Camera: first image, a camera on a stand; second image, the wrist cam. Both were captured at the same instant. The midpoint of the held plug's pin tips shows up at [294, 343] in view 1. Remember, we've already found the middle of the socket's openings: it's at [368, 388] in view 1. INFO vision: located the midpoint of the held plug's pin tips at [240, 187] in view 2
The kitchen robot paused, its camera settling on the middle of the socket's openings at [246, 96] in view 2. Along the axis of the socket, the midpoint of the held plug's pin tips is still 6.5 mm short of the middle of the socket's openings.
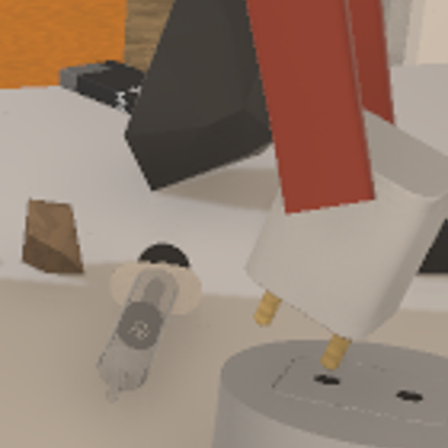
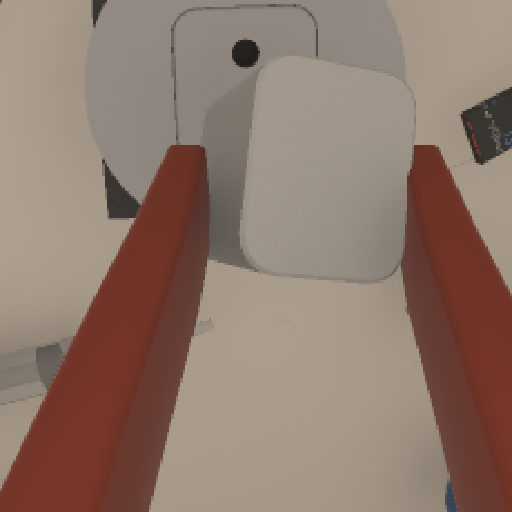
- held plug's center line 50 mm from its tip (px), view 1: [381, 164]
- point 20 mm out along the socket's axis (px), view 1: [381, 305]
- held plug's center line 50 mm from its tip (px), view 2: [325, 170]
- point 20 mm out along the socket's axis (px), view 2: [254, 111]
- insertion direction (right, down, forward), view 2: [-0.15, -0.25, 0.96]
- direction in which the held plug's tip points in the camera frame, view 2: [-0.34, 0.07, 0.94]
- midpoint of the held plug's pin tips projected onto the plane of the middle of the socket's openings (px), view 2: [238, 179]
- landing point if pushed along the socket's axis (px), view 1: [290, 369]
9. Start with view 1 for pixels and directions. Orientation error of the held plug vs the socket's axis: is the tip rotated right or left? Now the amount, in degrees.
left, 15 degrees
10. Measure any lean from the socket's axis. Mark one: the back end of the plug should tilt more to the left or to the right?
left
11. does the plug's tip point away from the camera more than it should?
yes
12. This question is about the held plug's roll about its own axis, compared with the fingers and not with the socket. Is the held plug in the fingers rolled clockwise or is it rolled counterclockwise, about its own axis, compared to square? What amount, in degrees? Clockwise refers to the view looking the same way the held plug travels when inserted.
clockwise, 6 degrees
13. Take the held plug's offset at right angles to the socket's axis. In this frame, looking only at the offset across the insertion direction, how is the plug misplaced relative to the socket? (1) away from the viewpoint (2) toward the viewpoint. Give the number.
1
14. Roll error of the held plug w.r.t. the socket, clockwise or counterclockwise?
clockwise
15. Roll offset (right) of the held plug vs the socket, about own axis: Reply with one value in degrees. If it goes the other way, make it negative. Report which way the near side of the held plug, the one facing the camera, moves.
-12
